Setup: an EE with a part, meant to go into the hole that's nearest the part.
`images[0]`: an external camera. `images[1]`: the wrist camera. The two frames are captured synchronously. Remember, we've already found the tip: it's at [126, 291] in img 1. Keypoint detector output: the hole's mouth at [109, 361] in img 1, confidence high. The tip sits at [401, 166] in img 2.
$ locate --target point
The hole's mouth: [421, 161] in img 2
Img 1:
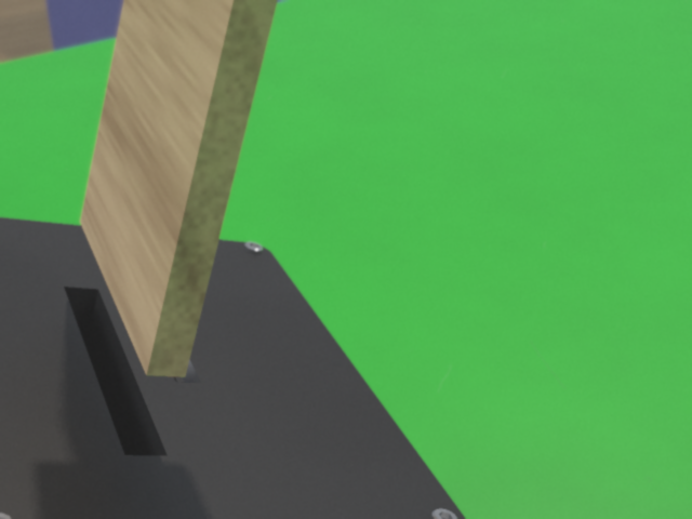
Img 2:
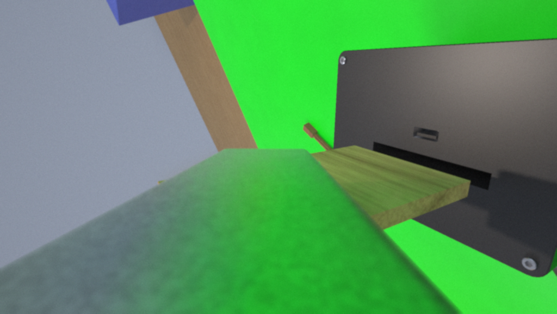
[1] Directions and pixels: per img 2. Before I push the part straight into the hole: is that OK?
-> Yes. It's lined up and straight, so push it straight in.
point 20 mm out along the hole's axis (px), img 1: [131, 263]
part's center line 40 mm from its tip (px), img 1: [173, 77]
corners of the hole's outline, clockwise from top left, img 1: [63, 286], [98, 289], [167, 455], [124, 455]
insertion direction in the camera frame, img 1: [-0.26, 0.90, 0.35]
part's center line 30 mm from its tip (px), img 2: [352, 179]
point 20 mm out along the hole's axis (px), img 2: [393, 169]
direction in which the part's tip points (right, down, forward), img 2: [0.86, -0.15, 0.49]
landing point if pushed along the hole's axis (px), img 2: [421, 161]
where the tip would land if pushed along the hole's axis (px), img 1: [110, 362]
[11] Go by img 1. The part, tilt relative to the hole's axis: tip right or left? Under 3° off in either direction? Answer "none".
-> none
